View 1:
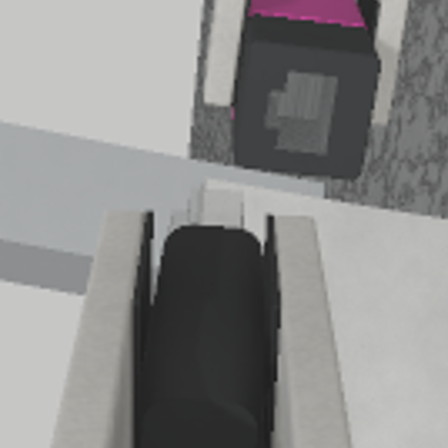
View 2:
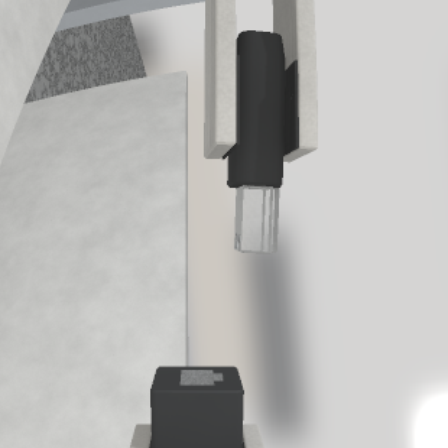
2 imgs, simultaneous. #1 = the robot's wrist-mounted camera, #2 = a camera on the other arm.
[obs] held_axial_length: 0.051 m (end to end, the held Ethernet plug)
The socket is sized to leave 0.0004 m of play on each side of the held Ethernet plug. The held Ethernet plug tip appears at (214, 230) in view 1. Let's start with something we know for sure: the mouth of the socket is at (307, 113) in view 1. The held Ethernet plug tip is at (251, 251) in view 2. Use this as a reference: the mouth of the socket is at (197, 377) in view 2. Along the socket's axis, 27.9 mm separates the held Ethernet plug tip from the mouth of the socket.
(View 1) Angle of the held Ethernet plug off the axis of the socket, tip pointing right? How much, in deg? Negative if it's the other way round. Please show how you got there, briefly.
Tip at (214, 230)
30 mm back along its center line: (206, 345)
If it were straight, that would be at (212, 353)
The difference has a component of 5.2 px left
At about 9.69 px/mm, that's 5.2 / 9.69 = 0.5 mm
Its tail end leans asin(0.5 / 30) = 1° that way, so its tip points right
Final answer: +1

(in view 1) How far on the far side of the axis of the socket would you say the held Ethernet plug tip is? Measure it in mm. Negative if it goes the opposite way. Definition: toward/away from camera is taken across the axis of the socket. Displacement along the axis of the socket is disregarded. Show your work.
View 1: tip at (214, 230), socket at (307, 113)
View 2: tip at (251, 251), socket at (197, 377)
Let g be the gap along the axis, d the offset away from view 1's camera, and s the offset to the right in view 1
s ≈ -13.8 mm
In view 1 it looks 12.5 mm out along the axis: 0.35 g + 0.93 d + 0.11 s = 12.5
In view 2 it looks 28.9 mm out along the axis: 0.96 g + 0.27 d - 0.06 s = 28.9
Solving: g = 28.0 mm, d = 4.5 mm
Final answer: +4.5

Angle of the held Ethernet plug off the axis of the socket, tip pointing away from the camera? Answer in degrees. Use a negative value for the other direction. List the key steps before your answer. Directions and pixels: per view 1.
If it were straight, the held Ethernet plug would be seen about 26° from end-on
It's seen about 24° from end-on
Its tail end leans 26 - 24 = 2° closer to the camera, so its tip points farther from the camera
Final answer: +2
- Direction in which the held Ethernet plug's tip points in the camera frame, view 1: [0.02, -0.20, 0.98]
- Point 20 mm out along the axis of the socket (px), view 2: (197, 288)
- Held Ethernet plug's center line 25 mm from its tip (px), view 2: (255, 144)
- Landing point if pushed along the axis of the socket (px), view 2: (249, 368)
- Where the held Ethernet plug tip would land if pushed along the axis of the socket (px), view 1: (216, 149)

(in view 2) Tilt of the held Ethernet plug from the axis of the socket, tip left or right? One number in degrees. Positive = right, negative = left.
-1

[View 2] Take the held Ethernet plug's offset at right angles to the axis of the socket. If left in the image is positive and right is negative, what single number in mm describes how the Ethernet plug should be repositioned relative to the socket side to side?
+12.1 mm

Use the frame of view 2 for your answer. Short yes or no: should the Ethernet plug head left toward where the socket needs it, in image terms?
Yes
